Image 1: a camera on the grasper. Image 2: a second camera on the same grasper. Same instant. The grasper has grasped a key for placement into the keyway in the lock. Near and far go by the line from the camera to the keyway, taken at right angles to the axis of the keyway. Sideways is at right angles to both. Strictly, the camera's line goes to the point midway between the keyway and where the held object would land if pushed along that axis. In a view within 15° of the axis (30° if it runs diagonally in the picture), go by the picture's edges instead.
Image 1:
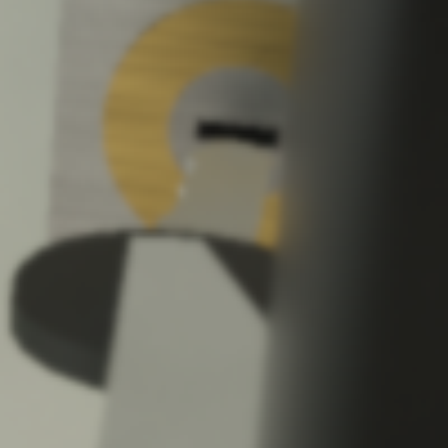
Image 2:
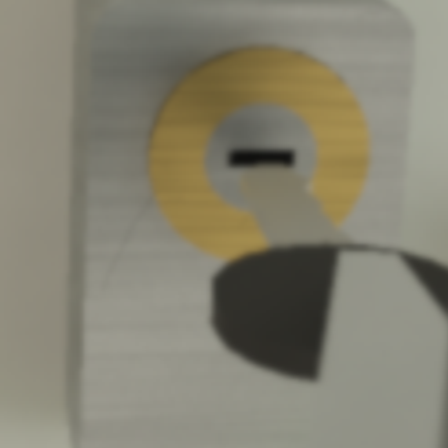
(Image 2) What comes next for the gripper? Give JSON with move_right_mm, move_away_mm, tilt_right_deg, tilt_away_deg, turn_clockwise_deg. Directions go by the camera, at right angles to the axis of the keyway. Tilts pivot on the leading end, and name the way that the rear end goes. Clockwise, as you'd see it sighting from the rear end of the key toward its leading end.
{"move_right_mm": -0.1, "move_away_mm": 0.0, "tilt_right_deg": 0, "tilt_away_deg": 0, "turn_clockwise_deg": 0}

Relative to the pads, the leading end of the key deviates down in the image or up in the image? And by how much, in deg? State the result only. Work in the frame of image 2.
0.0 degrees
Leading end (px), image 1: (231, 151)
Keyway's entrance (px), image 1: (238, 134)
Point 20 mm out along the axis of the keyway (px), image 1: (216, 199)
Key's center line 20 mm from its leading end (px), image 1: (209, 220)
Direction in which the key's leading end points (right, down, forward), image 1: [0.20, -0.23, 0.95]
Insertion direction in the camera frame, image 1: [0.20, -0.23, 0.95]
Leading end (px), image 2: (270, 172)
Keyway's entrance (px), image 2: (261, 158)
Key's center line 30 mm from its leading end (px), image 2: (325, 267)
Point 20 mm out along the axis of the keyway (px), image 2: (293, 214)
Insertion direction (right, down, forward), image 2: [-0.19, -0.25, 0.95]
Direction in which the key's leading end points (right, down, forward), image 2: [-0.19, -0.25, 0.95]
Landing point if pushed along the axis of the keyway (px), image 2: (261, 158)
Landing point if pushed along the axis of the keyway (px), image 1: (237, 134)
